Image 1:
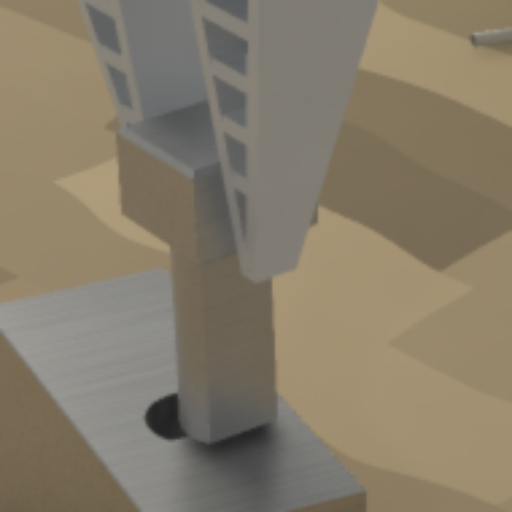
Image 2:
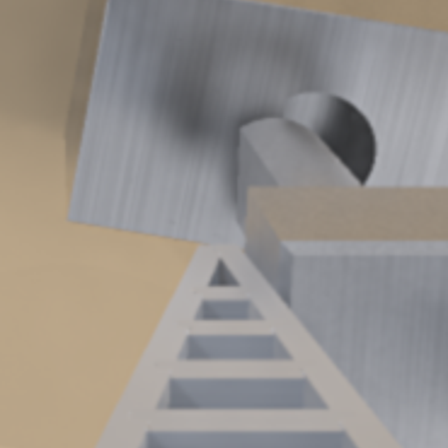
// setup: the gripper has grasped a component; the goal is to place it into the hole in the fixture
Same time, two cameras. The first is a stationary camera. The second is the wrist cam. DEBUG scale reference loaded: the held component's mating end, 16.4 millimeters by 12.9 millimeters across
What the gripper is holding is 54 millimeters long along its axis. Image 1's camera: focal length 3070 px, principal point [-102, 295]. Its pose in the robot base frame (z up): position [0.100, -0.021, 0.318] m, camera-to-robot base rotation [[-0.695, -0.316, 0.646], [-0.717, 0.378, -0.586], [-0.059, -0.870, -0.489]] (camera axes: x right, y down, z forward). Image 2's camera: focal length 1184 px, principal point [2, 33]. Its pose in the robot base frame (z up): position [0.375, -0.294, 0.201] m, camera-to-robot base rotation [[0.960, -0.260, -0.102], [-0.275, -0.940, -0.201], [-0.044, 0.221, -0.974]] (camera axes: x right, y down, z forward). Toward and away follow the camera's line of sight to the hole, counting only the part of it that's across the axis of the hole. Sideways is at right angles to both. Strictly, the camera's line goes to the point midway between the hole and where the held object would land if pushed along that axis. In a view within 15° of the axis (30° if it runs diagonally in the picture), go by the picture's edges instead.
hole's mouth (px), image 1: [195, 417]
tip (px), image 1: [228, 420]
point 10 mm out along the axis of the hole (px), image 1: [195, 366]
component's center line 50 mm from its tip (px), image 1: [215, 151]
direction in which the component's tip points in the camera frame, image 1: [0.09, 0.88, 0.46]
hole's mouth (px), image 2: [313, 152]
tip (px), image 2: [271, 174]
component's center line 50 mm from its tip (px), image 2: [386, 341]
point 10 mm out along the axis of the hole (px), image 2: [329, 176]
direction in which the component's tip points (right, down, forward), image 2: [0.00, -0.21, 0.98]
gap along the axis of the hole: 1.4 mm
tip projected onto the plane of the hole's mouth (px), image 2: [270, 171]
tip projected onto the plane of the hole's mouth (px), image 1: [228, 427]
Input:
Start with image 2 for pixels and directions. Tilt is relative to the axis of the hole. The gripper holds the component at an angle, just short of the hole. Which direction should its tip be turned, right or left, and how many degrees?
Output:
Right, 3 degrees
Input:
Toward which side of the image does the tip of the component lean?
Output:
Left
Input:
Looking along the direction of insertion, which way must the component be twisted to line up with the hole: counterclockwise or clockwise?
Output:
clockwise
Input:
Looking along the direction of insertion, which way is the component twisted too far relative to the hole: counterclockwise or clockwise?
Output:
counterclockwise
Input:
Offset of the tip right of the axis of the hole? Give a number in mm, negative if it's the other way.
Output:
-6.4
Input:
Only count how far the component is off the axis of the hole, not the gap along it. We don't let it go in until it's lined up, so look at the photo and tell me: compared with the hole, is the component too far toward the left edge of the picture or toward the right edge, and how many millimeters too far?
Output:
Toward the left edge, 6.4 mm
